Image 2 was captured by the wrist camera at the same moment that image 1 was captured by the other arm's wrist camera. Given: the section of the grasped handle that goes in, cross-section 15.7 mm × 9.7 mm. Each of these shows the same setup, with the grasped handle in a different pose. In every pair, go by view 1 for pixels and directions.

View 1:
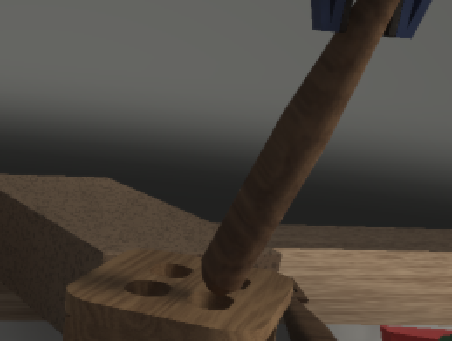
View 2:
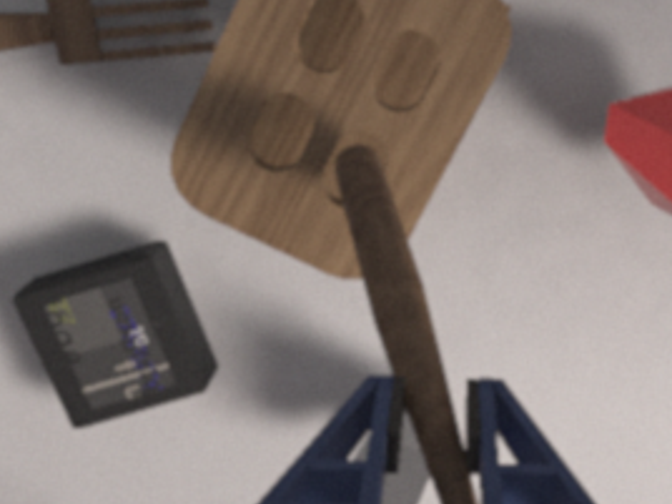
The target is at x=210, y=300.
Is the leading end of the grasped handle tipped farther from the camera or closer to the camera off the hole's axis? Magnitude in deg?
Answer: 14.5 degrees farther
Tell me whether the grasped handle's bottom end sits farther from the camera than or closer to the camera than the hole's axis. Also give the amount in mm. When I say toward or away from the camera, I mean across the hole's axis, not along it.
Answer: 1.7 mm farther
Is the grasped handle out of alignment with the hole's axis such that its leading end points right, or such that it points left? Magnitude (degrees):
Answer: 18.0 degrees left
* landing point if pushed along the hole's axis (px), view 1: x=211, y=298

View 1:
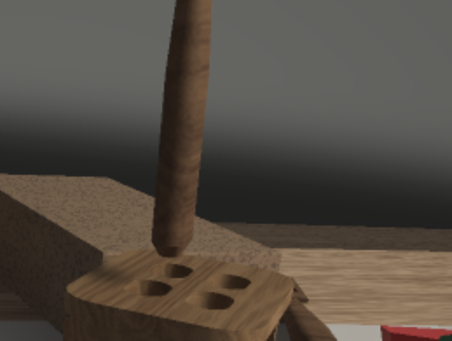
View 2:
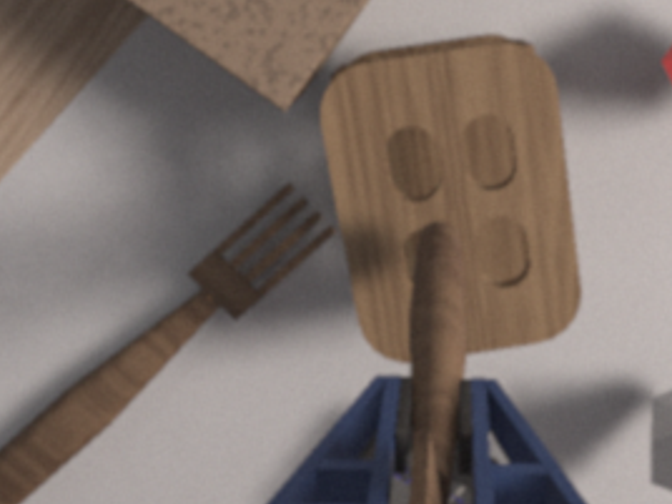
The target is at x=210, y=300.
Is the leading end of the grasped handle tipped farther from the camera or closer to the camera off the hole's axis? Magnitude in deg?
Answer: 2.7 degrees farther
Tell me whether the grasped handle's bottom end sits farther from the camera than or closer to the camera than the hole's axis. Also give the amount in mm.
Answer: 8.8 mm farther
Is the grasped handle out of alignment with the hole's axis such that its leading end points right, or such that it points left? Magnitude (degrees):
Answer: 3.2 degrees right
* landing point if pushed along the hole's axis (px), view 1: x=165, y=285

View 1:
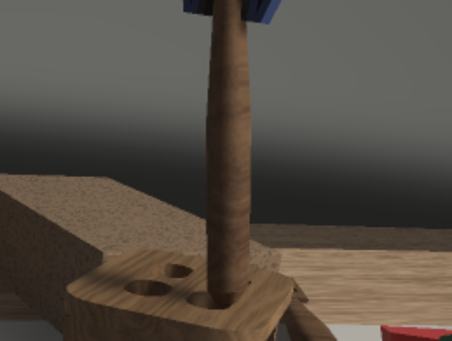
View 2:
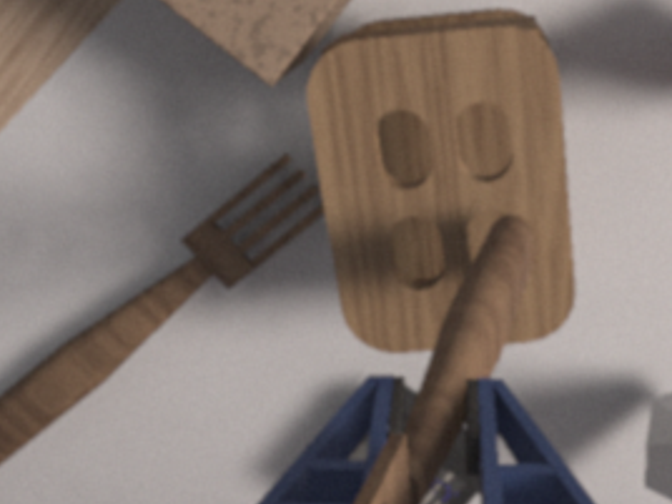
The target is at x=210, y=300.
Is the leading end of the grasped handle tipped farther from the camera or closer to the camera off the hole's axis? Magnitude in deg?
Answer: 1.4 degrees closer
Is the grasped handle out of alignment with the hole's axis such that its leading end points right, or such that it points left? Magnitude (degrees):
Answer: 9.4 degrees right
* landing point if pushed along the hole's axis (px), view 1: x=227, y=302
